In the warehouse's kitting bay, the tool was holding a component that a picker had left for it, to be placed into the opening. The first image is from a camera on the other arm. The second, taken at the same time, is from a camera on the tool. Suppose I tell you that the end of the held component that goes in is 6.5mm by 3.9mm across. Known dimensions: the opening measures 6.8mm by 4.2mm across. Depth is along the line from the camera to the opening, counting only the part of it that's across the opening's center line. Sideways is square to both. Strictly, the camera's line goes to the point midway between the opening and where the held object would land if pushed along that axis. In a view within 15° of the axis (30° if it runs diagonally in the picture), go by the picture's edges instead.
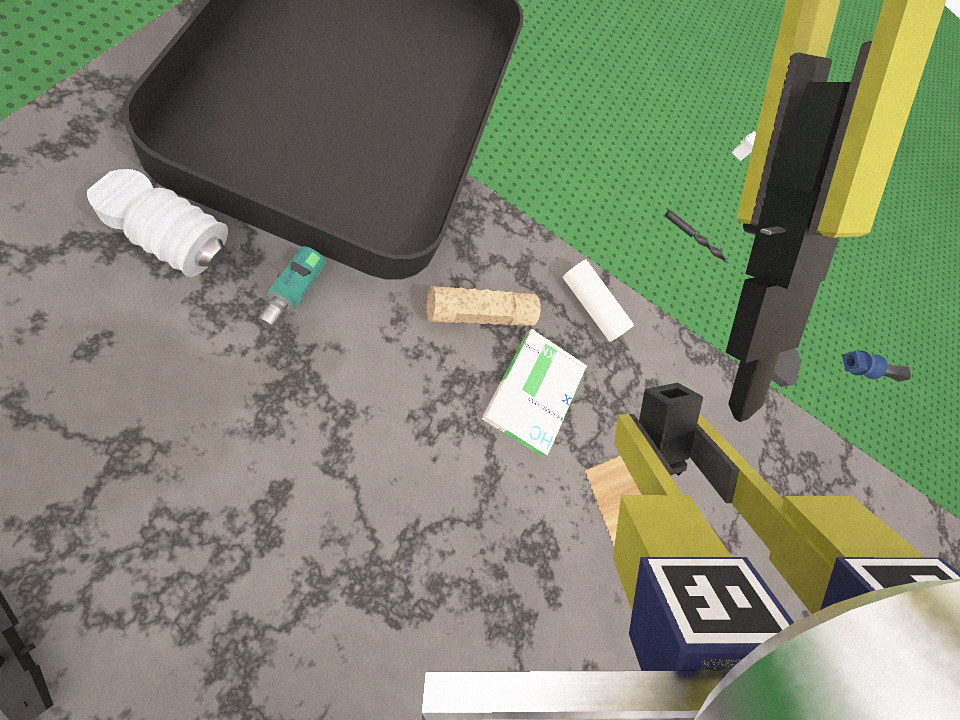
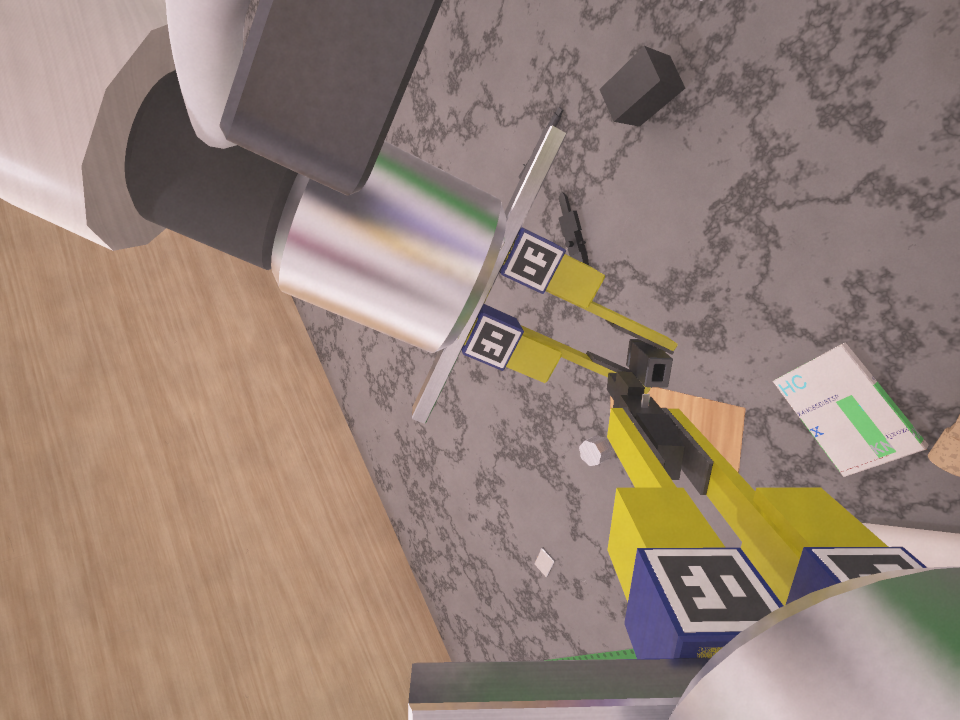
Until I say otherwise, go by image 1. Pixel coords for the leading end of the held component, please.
(741, 418)
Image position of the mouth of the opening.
(673, 392)
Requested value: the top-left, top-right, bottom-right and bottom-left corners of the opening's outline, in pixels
(657, 390), (677, 386), (690, 393), (669, 398)
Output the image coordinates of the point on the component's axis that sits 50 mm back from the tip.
(812, 185)
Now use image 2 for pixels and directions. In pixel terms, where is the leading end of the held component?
(610, 378)
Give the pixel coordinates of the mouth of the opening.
(658, 373)
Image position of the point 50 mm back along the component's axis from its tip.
(649, 435)
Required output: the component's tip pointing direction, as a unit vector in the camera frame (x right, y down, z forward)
[0.04, -0.25, 0.97]
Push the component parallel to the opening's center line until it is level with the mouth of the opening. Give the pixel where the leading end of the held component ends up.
(609, 376)
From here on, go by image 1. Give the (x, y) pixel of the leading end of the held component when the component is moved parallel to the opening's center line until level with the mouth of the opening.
(739, 425)
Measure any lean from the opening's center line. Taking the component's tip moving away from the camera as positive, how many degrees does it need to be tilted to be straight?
-7°
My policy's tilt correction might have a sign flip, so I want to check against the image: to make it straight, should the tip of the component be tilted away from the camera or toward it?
The tip should be tilted toward the camera.
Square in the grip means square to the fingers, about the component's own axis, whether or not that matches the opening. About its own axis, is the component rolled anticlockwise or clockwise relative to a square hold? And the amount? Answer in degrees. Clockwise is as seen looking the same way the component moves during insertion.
0 degrees
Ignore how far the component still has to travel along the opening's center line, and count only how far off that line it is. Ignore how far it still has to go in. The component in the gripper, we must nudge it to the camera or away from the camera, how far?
Away from the camera, 9.8 mm.
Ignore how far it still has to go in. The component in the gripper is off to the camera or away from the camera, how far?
To the camera, 9.8 mm.
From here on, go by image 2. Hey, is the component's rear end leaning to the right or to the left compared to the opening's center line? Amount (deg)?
Left, 5 degrees
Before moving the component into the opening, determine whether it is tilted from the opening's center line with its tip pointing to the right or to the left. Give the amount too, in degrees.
Right, 5 degrees
